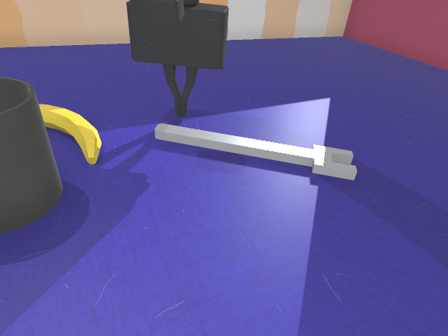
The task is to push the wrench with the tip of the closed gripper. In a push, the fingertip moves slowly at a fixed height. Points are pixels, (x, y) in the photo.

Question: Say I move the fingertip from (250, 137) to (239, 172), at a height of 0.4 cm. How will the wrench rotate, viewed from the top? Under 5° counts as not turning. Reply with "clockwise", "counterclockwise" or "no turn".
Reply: counterclockwise
